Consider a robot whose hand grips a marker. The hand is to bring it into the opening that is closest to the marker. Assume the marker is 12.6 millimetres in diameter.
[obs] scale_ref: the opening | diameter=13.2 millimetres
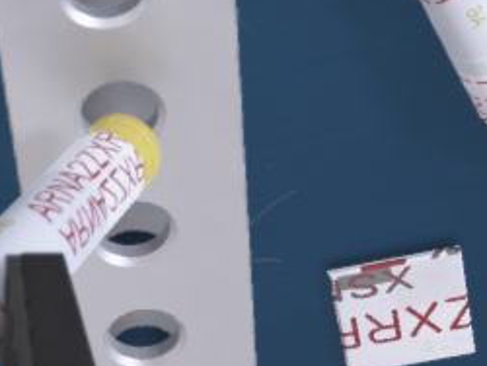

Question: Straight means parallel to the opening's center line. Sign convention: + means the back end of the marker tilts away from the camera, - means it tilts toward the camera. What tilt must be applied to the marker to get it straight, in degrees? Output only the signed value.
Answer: +20

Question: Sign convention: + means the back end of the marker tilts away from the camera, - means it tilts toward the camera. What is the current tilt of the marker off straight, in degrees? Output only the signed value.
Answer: -20

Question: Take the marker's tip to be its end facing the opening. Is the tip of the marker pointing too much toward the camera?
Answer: No

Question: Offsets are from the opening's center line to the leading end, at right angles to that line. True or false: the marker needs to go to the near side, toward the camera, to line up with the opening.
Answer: False

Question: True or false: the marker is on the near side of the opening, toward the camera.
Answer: True

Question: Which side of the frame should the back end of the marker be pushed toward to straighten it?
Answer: Right

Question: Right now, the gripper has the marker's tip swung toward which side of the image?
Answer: Right
